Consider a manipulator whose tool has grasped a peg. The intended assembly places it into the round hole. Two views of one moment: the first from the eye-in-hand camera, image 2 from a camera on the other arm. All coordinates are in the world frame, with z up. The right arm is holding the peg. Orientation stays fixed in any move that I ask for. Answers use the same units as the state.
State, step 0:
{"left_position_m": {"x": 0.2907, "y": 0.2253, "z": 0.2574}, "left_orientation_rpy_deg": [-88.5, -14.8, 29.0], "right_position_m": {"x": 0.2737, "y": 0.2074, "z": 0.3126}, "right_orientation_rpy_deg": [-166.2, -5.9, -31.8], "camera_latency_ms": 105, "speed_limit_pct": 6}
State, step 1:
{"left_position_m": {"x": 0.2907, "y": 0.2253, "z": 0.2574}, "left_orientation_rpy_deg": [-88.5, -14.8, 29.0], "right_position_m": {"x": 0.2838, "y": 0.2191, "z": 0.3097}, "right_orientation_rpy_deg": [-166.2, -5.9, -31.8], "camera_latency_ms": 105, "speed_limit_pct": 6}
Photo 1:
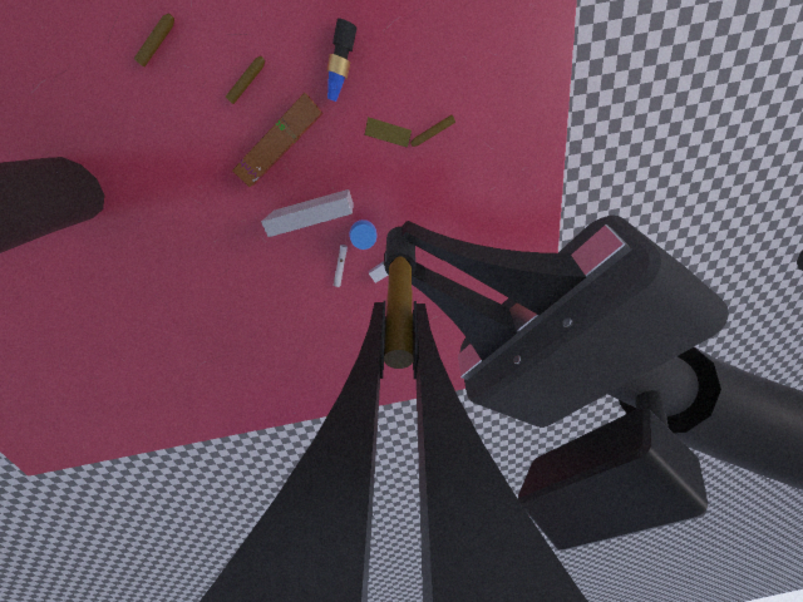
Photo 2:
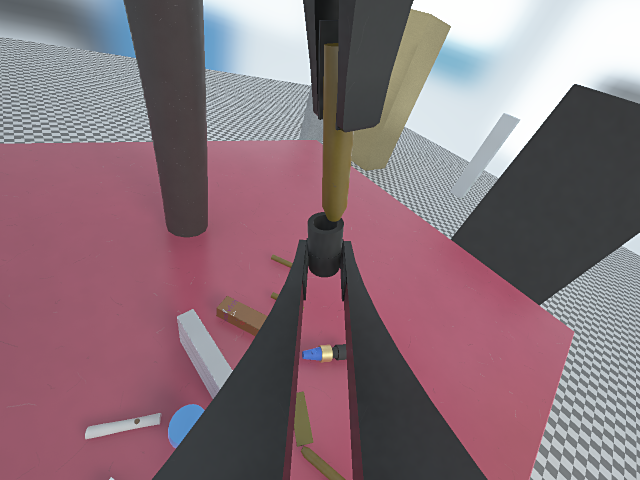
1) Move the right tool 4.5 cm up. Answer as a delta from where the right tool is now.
{"x": 0.0000, "y": 0.0000, "z": 0.0450}
